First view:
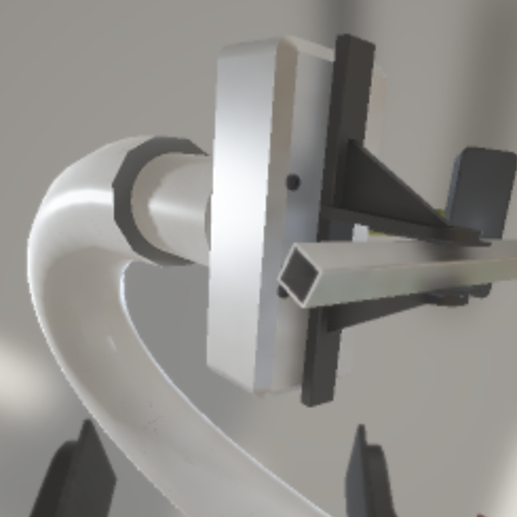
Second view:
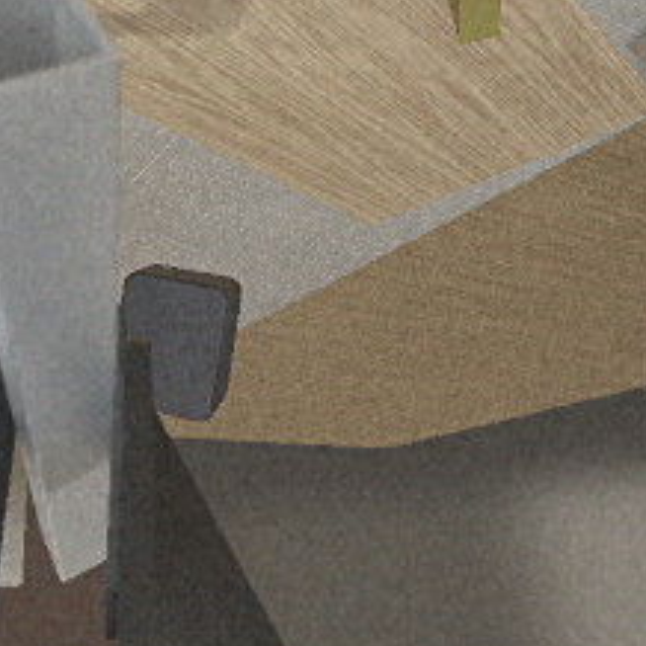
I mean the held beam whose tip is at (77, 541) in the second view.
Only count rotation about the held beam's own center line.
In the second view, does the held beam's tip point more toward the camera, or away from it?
away

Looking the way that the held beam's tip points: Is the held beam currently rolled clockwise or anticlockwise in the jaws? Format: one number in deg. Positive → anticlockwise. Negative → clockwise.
26.8
